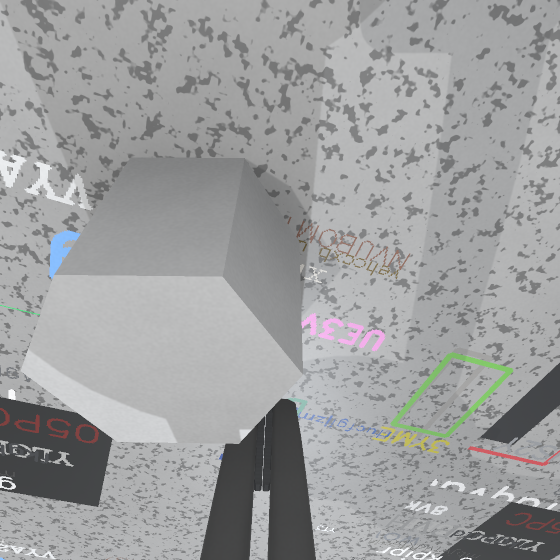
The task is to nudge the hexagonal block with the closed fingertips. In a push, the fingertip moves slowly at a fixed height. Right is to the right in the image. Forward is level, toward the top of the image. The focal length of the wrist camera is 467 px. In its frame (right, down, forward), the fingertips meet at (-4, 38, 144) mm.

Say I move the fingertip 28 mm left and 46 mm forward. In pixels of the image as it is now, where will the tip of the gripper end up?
(150, 285)

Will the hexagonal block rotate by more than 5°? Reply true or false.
true

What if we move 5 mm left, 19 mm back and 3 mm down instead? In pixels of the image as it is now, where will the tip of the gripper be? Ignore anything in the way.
(254, 429)

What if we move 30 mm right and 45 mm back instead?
(351, 478)
